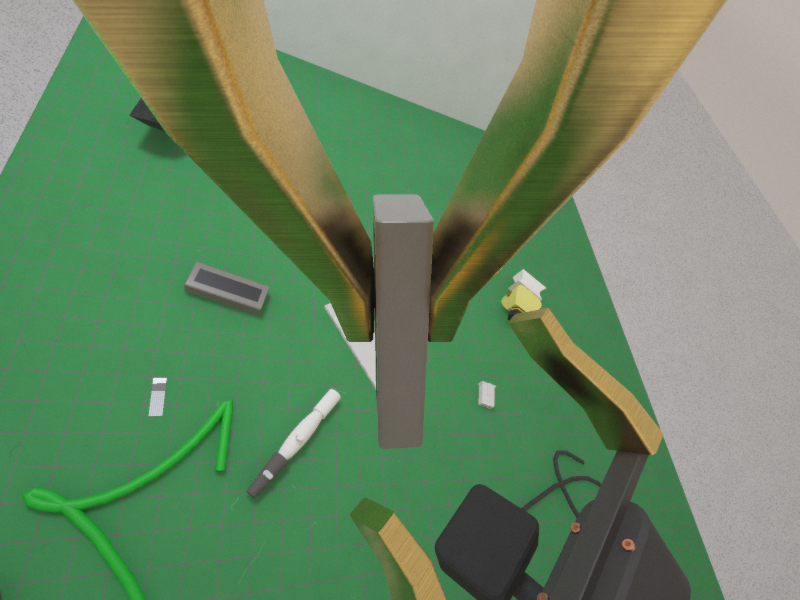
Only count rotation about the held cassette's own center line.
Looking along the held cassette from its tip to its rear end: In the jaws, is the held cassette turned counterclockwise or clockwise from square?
Clockwise
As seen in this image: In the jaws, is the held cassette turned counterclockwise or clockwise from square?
Counterclockwise
